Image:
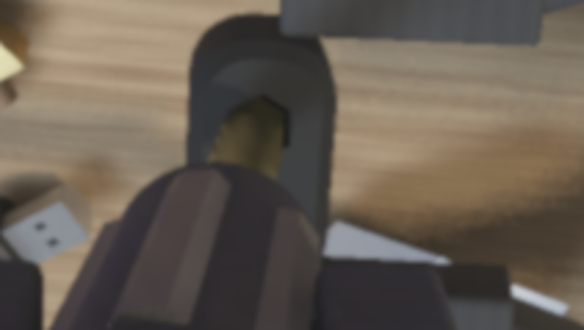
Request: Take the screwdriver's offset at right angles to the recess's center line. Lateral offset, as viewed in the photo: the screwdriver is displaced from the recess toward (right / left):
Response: Left
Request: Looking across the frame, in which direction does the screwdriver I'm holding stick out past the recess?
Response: To the left.
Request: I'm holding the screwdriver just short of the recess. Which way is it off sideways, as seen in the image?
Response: Left.
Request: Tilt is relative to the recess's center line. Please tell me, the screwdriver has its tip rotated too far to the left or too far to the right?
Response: Too far to the right.
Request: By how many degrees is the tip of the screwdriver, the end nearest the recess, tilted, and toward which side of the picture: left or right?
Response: 5° to the right
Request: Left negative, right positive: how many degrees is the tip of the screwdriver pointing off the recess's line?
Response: 5°
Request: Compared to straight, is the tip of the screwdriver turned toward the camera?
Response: No
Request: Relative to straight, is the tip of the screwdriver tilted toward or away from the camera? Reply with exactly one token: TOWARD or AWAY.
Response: AWAY
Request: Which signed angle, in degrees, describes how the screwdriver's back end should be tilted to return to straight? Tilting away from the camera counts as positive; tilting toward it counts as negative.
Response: +4°
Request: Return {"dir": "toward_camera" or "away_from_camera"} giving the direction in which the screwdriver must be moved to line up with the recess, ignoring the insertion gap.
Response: {"dir": "away_from_camera"}
